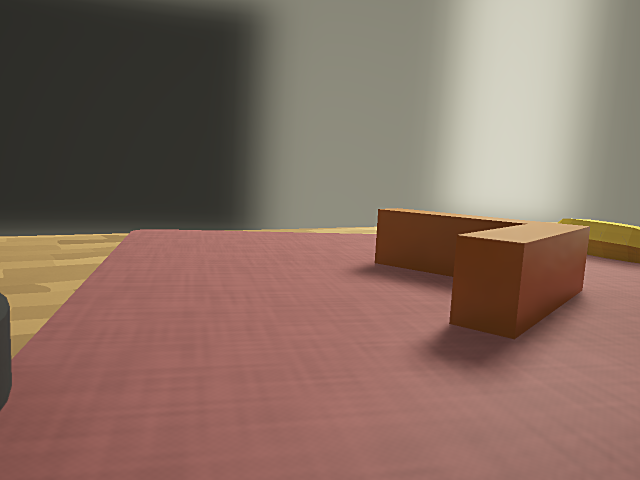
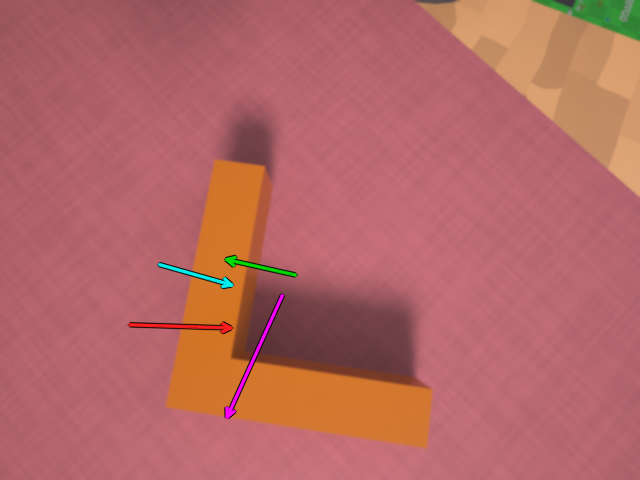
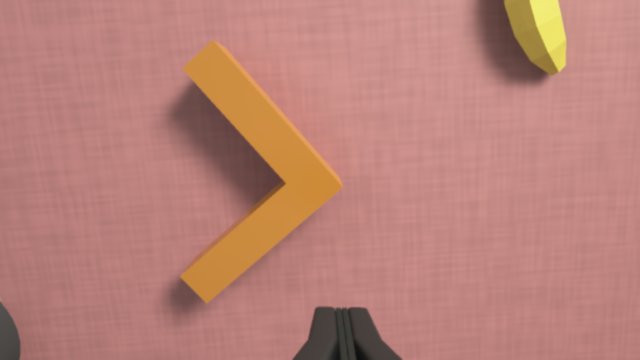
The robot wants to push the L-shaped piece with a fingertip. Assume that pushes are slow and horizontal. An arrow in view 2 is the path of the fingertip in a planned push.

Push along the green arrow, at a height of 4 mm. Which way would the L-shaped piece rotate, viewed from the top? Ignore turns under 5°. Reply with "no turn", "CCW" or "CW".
CCW

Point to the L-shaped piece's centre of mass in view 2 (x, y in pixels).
(269, 331)
